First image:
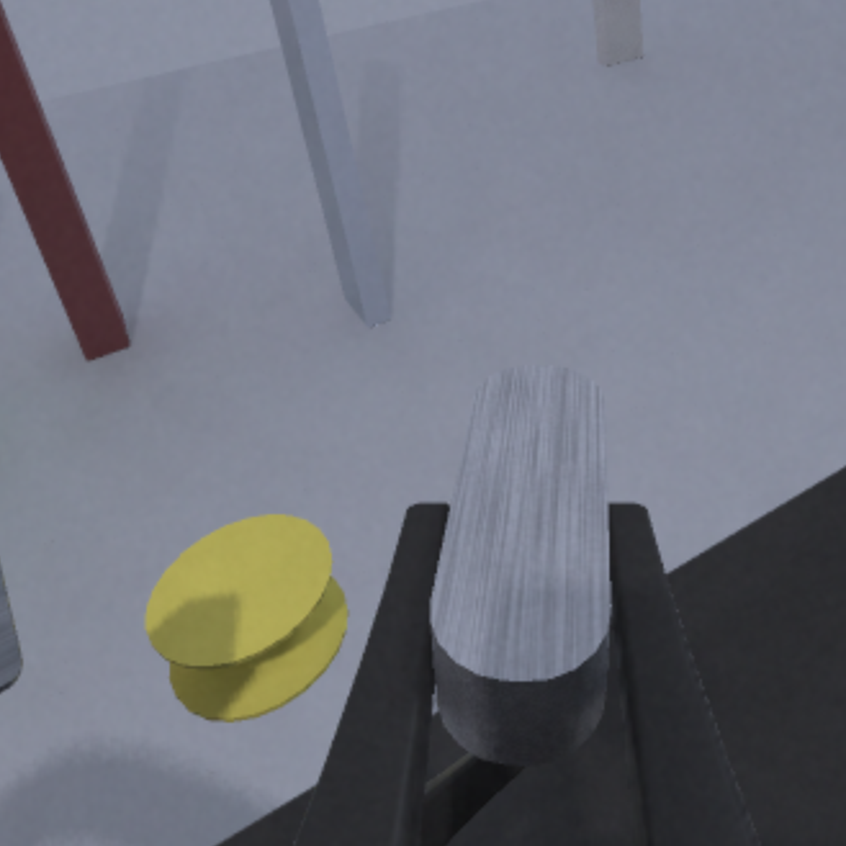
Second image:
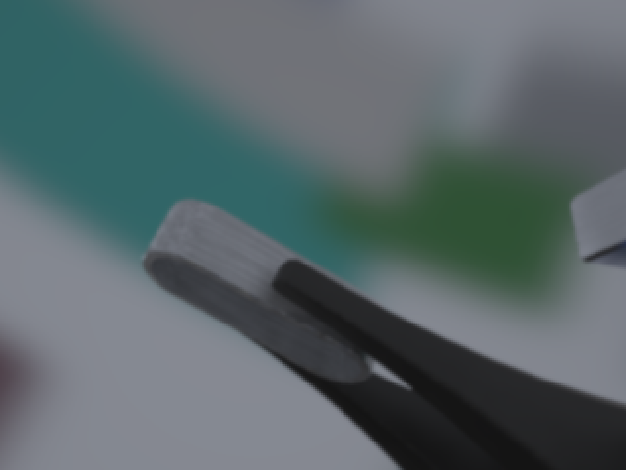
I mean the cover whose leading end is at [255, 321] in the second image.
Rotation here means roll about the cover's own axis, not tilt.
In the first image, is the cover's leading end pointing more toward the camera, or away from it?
away

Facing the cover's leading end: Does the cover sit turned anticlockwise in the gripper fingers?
yes

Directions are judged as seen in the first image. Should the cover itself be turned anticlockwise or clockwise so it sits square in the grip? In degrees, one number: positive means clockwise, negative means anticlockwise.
-4

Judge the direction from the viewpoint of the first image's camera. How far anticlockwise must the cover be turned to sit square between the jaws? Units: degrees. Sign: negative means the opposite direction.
+4
